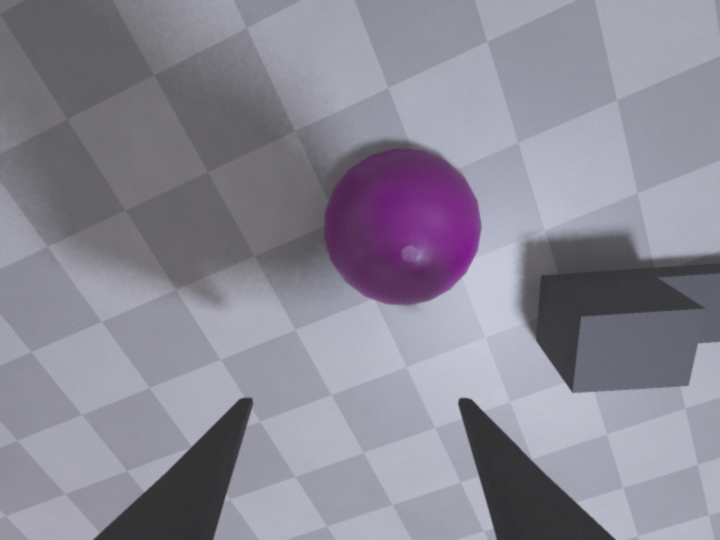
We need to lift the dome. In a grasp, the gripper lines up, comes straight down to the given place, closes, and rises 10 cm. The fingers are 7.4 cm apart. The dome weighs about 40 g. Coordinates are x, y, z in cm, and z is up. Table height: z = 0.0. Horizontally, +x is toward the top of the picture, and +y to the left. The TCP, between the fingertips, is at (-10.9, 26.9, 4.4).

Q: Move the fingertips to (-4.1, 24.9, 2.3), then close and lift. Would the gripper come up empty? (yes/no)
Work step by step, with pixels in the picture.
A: Open fingertips: (305, 203) and (517, 204)
Their height above the table: 2.3 cm
Way in: clear.
The fingers overlap it by 0.6 cm from their tips.
They meet a corner or a slope.
That's too steep for friction to hold.
Answer: yes
